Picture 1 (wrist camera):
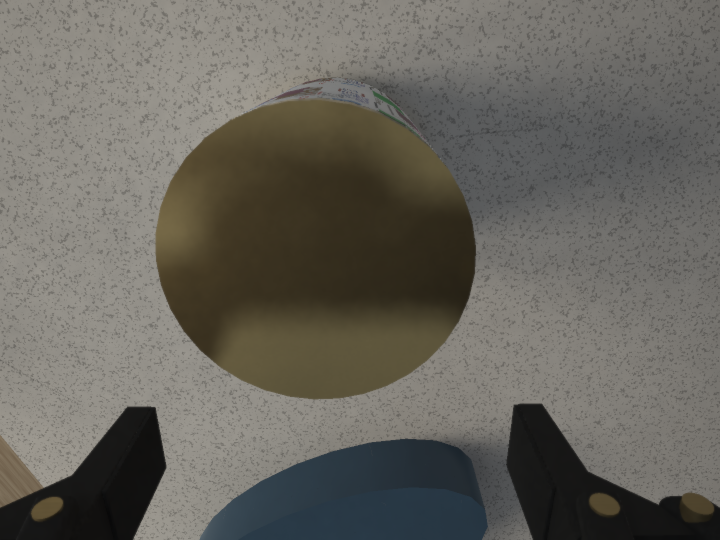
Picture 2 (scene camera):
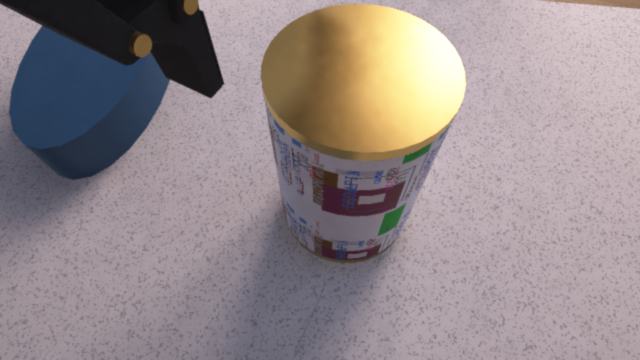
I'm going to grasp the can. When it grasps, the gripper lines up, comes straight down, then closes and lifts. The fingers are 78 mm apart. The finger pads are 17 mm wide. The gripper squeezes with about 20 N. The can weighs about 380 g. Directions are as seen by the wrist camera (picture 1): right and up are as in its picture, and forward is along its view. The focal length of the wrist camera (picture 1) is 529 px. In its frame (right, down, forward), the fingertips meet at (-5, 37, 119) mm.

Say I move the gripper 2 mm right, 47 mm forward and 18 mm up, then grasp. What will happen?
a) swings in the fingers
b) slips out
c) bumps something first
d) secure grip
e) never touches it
b

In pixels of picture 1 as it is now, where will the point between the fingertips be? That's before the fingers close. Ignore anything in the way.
(347, 330)

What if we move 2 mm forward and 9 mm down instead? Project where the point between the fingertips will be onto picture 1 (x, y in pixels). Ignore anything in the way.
(335, 472)

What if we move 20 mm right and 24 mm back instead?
(443, 478)
